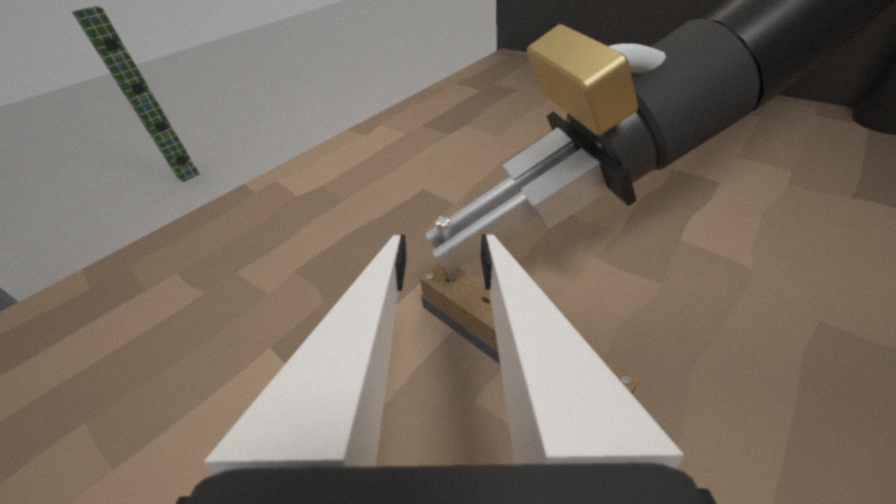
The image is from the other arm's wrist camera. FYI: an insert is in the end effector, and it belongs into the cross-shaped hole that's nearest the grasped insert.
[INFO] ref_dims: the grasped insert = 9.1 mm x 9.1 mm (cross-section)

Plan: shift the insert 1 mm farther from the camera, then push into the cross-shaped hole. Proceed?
Not yet. Roll the insert 29 degrees counterclockwise, as seen from its rear end. Then make that move, and slide it straight in.
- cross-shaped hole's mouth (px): [450, 277]
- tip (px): [451, 276]
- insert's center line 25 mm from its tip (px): [447, 250]
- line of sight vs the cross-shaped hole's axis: 43 degrees
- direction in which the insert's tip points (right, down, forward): [0.11, 0.74, 0.66]
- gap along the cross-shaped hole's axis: 2 mm
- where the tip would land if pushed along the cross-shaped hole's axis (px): [451, 278]
